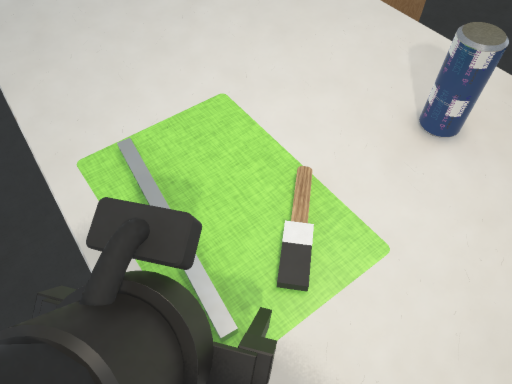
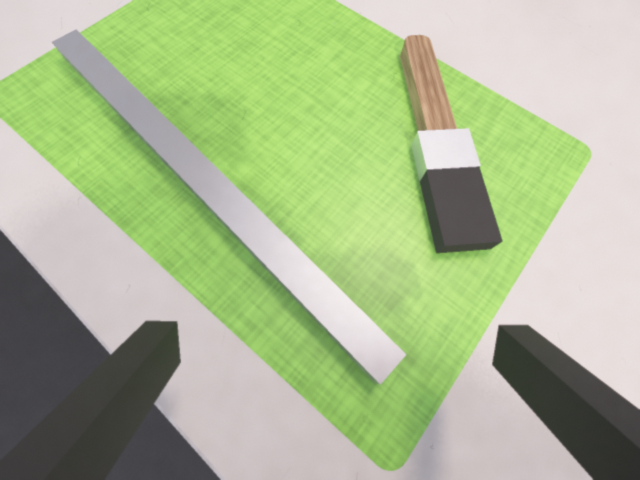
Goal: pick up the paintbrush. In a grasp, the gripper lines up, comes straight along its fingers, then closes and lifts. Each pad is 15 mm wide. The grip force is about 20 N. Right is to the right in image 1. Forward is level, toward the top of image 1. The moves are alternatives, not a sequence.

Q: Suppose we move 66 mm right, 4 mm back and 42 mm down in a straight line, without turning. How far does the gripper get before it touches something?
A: About 66 mm

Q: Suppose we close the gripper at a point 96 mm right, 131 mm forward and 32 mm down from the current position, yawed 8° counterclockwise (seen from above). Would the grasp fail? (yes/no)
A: yes

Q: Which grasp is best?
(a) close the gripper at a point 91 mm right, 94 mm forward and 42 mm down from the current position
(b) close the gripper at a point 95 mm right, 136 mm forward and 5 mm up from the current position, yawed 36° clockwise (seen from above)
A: (a)

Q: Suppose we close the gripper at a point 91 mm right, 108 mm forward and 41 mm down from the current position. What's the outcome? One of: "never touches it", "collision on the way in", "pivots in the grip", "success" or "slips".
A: success

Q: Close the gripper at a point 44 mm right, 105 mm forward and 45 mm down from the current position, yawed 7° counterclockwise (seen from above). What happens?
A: A finger hits the paintbrush on the way in.

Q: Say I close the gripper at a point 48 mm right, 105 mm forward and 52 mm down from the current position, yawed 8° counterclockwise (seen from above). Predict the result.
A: A finger hits the paintbrush on the way in.

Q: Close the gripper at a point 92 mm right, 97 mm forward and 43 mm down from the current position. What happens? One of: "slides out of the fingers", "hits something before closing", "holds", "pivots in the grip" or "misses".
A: holds

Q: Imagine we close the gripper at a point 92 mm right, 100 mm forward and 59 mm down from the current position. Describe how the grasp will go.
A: A finger hits the table on the way in.
